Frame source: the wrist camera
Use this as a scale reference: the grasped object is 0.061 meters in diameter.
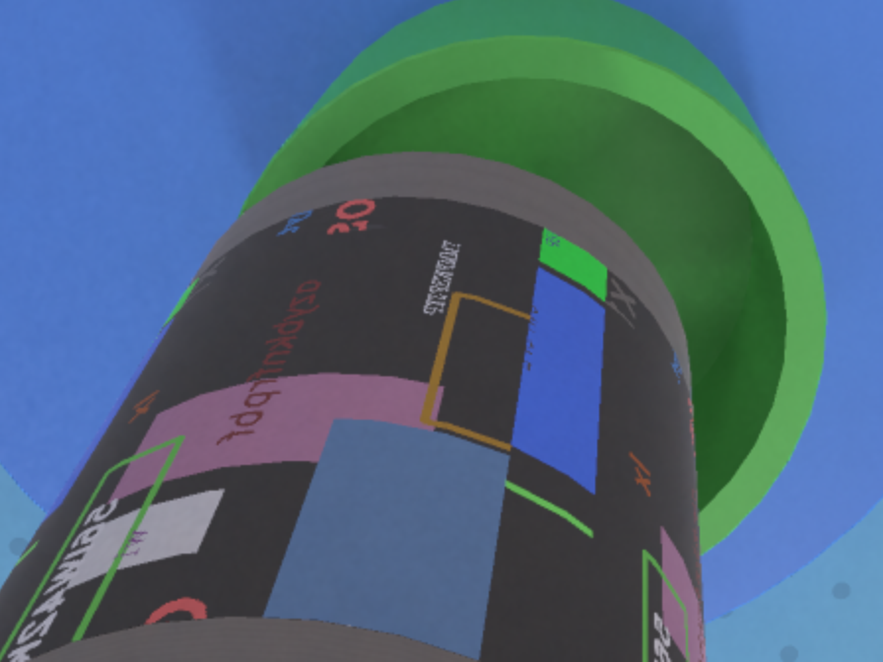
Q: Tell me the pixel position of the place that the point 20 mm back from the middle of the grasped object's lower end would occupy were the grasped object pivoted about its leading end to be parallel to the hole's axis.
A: [417, 459]
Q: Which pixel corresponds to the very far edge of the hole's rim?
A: [488, 579]
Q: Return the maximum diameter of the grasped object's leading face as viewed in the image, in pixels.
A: 472
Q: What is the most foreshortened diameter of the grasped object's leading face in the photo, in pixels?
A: 390
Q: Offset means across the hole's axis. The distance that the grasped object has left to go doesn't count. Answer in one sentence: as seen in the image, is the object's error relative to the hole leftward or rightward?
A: Its error is leftward.
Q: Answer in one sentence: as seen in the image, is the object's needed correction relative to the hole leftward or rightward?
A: Its needed correction is rightward.
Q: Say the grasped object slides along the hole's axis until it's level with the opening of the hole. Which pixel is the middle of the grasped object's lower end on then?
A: [443, 341]
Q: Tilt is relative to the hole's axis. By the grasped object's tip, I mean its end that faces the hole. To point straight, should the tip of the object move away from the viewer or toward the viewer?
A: away
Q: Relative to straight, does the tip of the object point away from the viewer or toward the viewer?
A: toward
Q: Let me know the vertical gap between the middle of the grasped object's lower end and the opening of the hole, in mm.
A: 7.5
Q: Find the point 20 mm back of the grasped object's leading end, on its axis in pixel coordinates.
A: [406, 492]
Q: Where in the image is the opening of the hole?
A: [525, 336]
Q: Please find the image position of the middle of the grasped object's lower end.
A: [437, 369]
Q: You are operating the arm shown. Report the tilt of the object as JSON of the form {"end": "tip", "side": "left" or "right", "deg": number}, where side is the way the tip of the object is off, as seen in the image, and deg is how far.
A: {"end": "tip", "side": "right", "deg": 2}
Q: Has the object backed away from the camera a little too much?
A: Yes
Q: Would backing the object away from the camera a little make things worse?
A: Yes
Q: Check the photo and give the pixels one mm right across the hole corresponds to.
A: 7.9
